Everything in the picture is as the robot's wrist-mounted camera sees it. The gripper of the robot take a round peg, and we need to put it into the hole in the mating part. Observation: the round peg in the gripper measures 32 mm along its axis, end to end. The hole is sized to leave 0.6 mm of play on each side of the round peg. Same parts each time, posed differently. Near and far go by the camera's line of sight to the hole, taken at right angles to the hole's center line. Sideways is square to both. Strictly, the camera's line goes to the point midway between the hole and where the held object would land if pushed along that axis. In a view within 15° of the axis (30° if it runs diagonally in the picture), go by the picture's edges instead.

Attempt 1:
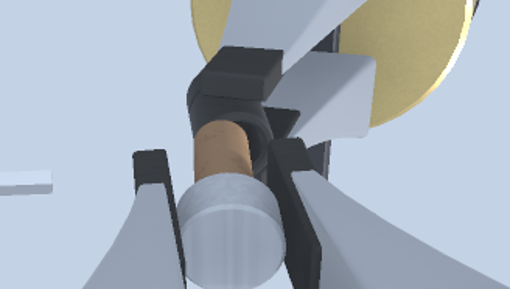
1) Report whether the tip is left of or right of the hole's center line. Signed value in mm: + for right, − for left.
-2.2
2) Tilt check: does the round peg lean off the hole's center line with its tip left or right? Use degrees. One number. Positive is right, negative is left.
4
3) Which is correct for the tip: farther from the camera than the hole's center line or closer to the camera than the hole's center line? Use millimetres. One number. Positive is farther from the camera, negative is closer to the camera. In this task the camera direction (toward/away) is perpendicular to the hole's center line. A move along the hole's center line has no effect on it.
-7.0
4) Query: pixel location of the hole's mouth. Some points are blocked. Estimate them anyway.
[235, 148]
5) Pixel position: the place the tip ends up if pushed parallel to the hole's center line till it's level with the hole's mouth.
[214, 118]

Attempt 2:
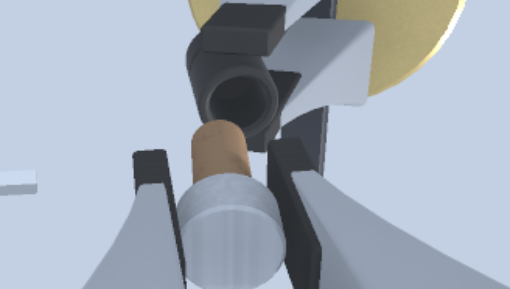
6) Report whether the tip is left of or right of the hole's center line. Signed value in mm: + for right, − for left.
-5.3
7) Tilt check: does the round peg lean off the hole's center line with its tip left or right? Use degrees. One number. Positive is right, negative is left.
5
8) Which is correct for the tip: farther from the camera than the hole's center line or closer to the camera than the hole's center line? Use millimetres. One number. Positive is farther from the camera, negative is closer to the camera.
0.3
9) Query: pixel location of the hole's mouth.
[238, 105]
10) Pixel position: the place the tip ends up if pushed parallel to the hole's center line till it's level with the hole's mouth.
[210, 116]

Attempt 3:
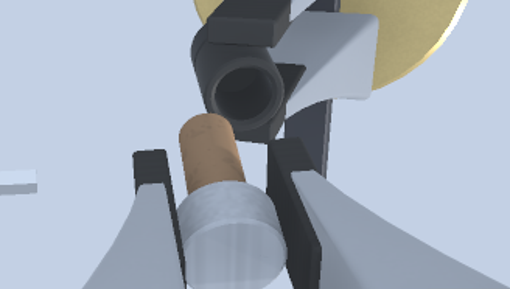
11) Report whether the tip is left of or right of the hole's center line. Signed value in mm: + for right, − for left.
-8.2
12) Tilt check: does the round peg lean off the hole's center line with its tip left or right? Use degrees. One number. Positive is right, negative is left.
2
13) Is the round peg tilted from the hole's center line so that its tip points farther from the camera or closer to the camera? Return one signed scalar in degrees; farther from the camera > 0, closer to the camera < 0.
-6
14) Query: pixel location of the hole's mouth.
[244, 95]
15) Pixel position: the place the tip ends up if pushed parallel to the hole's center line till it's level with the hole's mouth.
[197, 106]

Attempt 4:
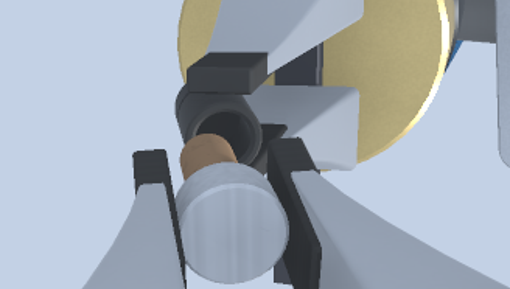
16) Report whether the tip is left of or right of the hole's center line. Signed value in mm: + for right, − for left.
-4.0
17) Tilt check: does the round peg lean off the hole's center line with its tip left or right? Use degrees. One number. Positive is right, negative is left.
0
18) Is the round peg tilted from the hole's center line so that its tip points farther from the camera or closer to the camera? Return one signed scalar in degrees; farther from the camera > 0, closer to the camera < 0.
0
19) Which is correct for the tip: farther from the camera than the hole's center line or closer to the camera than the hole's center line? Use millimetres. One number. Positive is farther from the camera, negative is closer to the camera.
-2.5
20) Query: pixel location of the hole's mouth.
[223, 139]
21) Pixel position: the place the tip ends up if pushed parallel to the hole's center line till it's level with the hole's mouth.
[198, 136]

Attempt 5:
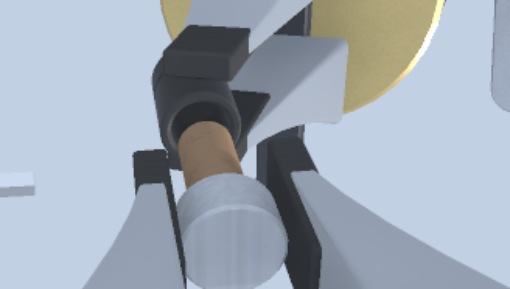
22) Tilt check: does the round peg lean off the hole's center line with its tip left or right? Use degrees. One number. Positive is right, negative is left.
0
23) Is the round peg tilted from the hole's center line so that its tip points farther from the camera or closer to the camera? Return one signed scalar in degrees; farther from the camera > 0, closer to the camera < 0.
0
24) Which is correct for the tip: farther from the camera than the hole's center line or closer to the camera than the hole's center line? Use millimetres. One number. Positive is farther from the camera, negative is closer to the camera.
-0.3
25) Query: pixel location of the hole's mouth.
[200, 130]
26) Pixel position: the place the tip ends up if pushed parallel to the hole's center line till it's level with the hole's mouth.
[200, 128]

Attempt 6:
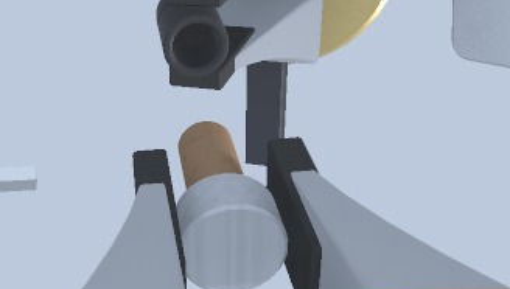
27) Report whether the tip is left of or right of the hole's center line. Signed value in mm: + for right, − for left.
-3.5
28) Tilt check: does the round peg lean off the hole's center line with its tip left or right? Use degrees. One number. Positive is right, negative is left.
0
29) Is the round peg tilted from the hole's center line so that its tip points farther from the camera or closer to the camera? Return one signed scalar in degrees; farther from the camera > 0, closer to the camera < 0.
0
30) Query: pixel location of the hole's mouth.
[196, 47]
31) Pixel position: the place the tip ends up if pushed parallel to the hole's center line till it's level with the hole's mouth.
[179, 48]

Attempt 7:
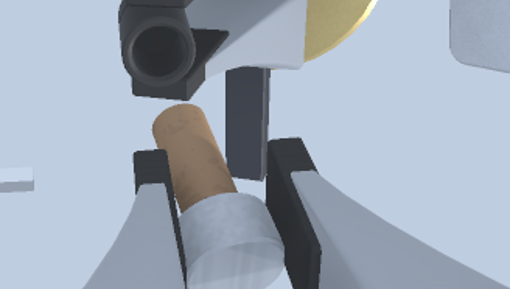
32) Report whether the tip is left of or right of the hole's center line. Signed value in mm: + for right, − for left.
0.7
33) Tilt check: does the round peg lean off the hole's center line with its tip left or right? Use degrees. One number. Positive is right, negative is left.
-7
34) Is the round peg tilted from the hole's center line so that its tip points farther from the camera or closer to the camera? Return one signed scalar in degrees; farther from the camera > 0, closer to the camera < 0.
-19
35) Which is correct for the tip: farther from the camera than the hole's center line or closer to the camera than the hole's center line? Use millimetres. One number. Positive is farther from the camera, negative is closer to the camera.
2.1
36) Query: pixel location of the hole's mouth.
[158, 53]
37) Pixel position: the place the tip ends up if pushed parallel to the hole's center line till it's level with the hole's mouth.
[164, 62]

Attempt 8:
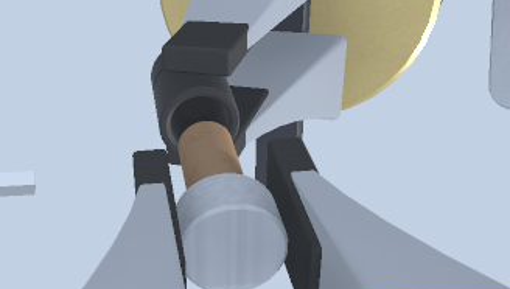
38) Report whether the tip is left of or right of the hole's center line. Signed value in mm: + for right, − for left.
0.0
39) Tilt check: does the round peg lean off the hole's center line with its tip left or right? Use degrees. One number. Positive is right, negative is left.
0
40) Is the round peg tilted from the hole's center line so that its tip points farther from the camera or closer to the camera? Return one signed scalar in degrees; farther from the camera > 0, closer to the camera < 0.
0
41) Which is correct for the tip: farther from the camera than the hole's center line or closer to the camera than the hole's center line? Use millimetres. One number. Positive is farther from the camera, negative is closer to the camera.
0.0
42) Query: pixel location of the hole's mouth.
[199, 124]
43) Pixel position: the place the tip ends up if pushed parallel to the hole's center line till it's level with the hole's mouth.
[199, 124]
